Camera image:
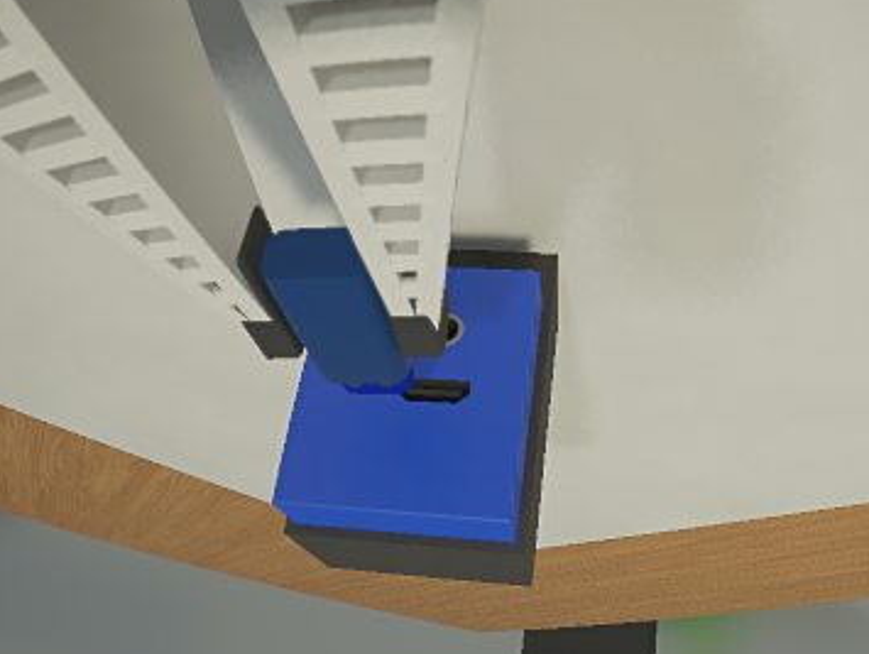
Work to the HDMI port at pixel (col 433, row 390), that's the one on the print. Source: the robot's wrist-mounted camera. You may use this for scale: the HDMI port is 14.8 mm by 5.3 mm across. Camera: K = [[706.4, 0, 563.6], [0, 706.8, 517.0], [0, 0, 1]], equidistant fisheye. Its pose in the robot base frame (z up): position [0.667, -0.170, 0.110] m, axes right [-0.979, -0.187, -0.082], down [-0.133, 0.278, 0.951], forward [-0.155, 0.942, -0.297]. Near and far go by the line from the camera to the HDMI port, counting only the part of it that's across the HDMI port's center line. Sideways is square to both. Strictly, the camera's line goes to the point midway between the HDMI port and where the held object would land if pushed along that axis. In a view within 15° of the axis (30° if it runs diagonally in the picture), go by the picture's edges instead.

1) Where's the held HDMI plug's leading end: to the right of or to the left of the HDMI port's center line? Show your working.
Tip at (376, 383), HDMI port at (433, 390)
Gap along the axis ≈ 8.9 mm
Pushed straight in, it lands at (387, 404)
Its miss has a component of 48.0 px left
Scale that way ≈ 5.01 px/mm
Offset = 48.0 / 5.01 = 9.6 mm
So: left
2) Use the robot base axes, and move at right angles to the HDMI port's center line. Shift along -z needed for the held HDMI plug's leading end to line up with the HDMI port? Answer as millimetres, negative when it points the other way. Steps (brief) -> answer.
Move right ≈ 9.6 mm, along [-0.85, -0.16, -0.50]
Move to the far side ≈ -1.3 mm, along [0.49, 0.09, -0.87]
z: 9.6 × -0.5 + -1.3 × -0.87 = -3.7 mm
So: +3.7
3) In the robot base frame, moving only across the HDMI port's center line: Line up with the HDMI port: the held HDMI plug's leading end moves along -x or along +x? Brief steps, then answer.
Move right ≈ 9.6 mm, along [-0.85, -0.16, -0.50]
Move to the far side ≈ -1.3 mm, along [0.49, 0.09, -0.87]
x: 9.6 × -0.85 + -1.3 × 0.49 = -8.8 mm
So: -x
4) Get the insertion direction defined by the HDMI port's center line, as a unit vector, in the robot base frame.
[-0.18, 0.98, 0.00]
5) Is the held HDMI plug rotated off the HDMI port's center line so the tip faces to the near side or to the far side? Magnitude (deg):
far side, 4 deg
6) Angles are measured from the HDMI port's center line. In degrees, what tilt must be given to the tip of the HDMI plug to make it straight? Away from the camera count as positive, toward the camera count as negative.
-4°
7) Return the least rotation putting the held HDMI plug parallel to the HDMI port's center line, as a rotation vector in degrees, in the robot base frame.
[3, 1, 3]
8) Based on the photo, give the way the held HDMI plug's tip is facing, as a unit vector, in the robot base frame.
[-0.14, 0.99, -0.05]
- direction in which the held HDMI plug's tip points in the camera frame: [-0.04, 0.25, 0.97]
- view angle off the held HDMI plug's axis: 28 deg
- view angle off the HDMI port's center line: 29 deg
